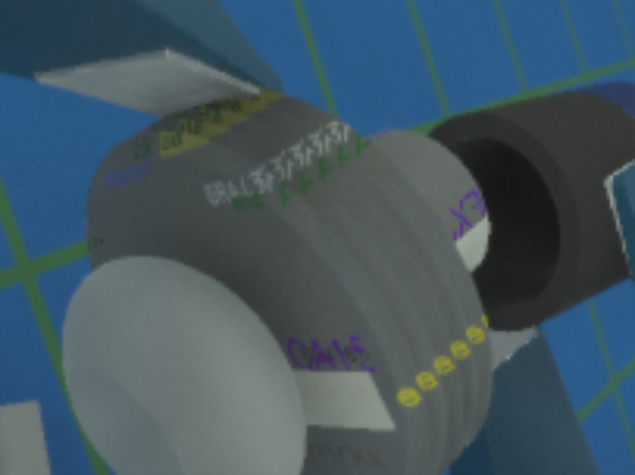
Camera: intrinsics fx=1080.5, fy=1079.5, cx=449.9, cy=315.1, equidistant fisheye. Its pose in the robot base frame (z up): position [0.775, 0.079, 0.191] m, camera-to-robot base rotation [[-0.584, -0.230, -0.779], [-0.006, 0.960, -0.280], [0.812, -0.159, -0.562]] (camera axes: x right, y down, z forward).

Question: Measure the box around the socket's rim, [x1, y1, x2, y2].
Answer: [419, 136, 559, 309]

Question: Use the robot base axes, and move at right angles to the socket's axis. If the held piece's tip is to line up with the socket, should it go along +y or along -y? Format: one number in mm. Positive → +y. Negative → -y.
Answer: 5.2

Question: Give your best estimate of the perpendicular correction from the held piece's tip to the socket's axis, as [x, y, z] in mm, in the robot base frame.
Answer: [-2.9, 5.2, -0.4]

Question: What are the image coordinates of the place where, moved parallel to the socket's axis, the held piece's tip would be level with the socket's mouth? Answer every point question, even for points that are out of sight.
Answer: (477, 186)

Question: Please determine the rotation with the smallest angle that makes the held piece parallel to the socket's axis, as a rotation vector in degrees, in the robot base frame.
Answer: [-1, -2, -14]

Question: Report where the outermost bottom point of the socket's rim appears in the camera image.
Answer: (514, 308)

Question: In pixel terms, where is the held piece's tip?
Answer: (420, 204)

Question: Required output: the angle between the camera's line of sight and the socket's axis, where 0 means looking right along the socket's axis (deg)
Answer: 40.5°

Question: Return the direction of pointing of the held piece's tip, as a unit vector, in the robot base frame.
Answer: [-0.71, -0.68, 0.18]

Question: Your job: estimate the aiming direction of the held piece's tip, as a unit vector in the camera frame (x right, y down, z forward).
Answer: [0.56, -0.52, 0.64]

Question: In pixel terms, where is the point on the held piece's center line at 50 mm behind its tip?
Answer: (166, 403)

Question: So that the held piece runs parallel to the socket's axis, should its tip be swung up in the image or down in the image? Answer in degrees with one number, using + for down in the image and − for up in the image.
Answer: 14.4

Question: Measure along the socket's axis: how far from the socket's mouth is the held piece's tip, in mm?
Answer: 13.0 mm

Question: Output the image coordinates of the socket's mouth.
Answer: (486, 224)
